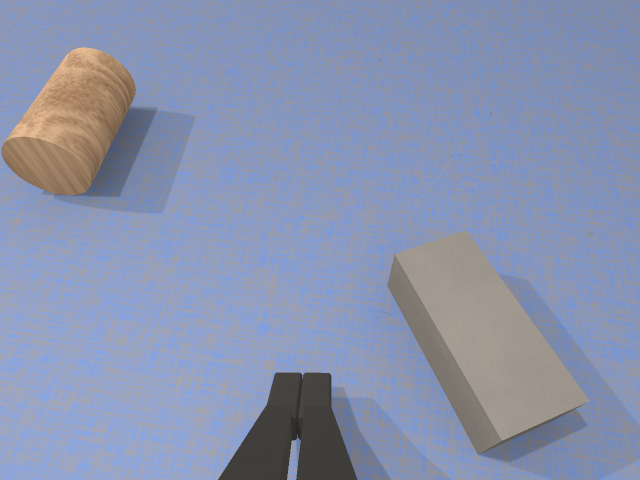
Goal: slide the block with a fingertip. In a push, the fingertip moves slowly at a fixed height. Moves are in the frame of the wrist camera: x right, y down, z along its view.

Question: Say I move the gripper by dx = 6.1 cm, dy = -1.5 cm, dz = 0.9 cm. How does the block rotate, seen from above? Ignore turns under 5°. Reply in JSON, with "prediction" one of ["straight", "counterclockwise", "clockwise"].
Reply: {"prediction": "straight"}

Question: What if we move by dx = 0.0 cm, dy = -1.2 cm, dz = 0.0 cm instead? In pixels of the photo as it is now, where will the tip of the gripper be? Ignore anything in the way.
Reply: (302, 351)
